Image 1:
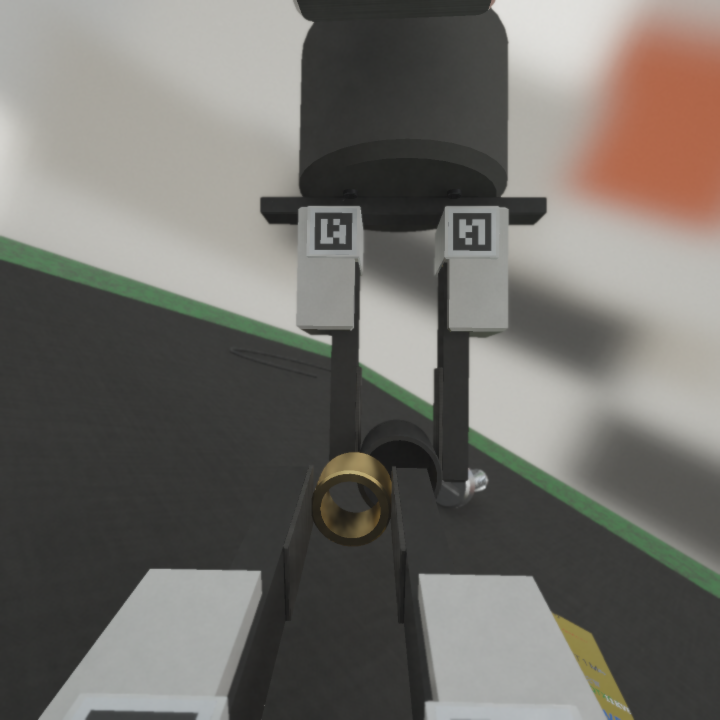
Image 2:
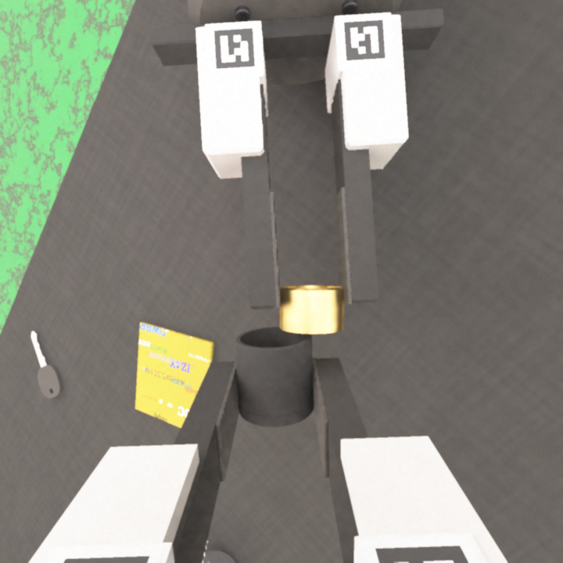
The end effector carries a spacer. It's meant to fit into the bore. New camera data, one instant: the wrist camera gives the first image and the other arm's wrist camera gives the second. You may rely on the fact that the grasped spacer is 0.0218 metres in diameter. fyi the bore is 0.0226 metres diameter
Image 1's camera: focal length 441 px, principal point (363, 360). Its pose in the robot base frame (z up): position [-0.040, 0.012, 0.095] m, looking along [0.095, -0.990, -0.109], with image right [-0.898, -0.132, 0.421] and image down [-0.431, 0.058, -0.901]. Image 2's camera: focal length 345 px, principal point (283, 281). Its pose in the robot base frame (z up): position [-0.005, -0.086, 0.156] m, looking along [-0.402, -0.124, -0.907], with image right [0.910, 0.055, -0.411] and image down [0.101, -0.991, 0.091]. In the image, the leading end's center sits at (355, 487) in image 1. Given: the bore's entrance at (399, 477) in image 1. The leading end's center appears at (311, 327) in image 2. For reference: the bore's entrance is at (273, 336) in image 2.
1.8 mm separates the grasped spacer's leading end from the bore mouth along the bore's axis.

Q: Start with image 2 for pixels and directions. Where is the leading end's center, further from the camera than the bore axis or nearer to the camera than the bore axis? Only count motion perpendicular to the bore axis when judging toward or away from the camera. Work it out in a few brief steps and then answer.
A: Image 2: leading end at (311, 327), bore at (273, 336)
Image 1: leading end at (355, 487), bore at (399, 477)
Let g be the gap along the axis, d the offset away from image 2's camera, and s the offset to the right in image 2
s ≈ 13.1 mm
In image 2 it looks 2.4 mm out along the axis: 0.96 g + 0.29 d - 0.02 s = 2.4
In image 1 it looks 1.4 mm out along the axis: 0.3 g + 0.94 d - 0.16 s = 1.4
Solving: g = 1.8 mm, d = 3.1 mm
Final answer: Further
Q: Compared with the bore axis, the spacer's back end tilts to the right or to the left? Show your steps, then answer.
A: Leading end at (311, 327)
10 mm back along its center line: (311, 299)
If it were straight, that would be at (310, 299)
The difference has a component of 0.9 px to the right
At about 2.92 px/mm, that's 0.9 / 2.92 = 0.3 mm
Its back end leans asin(0.3 / 10) = 2° that way, so its leading end points to the left
Final answer: Right
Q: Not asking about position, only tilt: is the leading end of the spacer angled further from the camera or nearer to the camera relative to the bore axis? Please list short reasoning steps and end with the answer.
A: Leading end at (311, 327)
10 mm back along its center line: (311, 299)
If it were straight, that would be at (310, 299)
The difference has a component of 0.6 px further from the camera
At about 0.58 px/mm, that's 0.6 / 0.58 = 1.0 mm
Its back end leans asin(1.0 / 10) = 6° that way, so its leading end points nearer to the camera
Final answer: Nearer
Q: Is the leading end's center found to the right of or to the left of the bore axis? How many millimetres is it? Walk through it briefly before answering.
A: Leading end at (311, 327), bore at (273, 336)
Gap along the axis ≈ 1.8 mm
Pushed straight in, it lands at (311, 333)
Its miss has a component of 38.4 px to the right
Scale that way ≈ 2.93 px/mm
Offset = 38.4 / 2.93 = 13.1 mm
Final answer: Right, 13.1 mm
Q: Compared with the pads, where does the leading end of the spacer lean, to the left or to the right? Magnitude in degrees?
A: Left, 3°
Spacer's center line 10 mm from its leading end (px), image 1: (352, 502)
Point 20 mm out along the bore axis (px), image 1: (402, 501)
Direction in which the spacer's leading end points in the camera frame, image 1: [0.07, -0.15, 0.99]
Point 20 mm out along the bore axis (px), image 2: (271, 278)
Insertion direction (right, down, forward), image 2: [0.04, 0.99, 0.14]
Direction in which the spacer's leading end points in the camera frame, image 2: [0.00, 1.00, 0.03]
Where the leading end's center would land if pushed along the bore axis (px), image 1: (355, 485)
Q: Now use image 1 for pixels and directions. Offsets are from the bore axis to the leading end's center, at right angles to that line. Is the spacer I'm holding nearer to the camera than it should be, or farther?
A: It's farther than it should be.
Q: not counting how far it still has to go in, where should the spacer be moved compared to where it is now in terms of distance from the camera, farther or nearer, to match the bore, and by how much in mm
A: nearer, 2.9 mm
